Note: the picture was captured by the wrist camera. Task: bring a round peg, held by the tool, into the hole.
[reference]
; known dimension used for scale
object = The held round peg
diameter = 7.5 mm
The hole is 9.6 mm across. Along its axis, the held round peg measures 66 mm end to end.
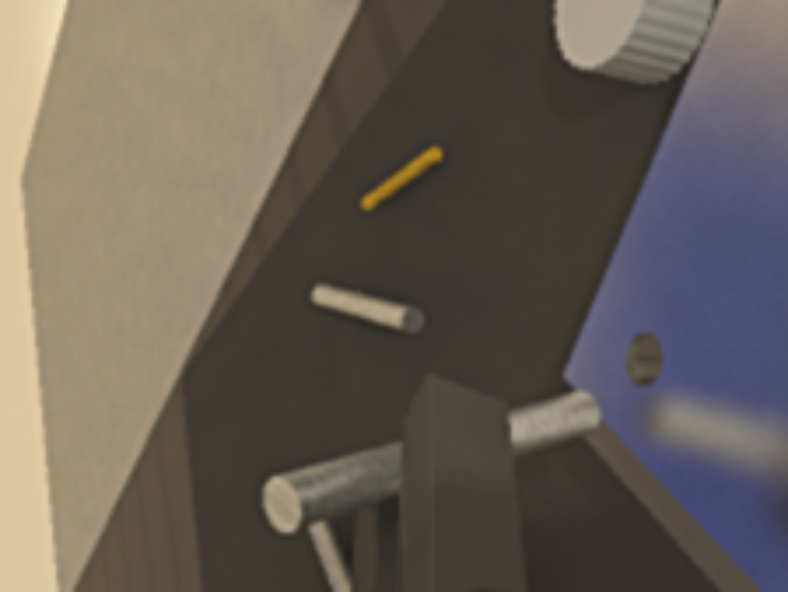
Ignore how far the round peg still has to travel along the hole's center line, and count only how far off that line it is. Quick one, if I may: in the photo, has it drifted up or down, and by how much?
Down, 10 mm

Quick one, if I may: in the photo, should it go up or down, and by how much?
Up, 10 mm

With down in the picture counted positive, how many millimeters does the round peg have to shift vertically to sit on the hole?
-10 mm

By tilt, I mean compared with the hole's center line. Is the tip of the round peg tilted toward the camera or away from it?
away

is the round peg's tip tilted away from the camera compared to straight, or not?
yes

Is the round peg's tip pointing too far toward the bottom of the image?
No

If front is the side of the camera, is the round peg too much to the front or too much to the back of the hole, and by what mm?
Too much to the back, 6 mm.

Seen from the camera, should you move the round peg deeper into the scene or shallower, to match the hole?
Shallower
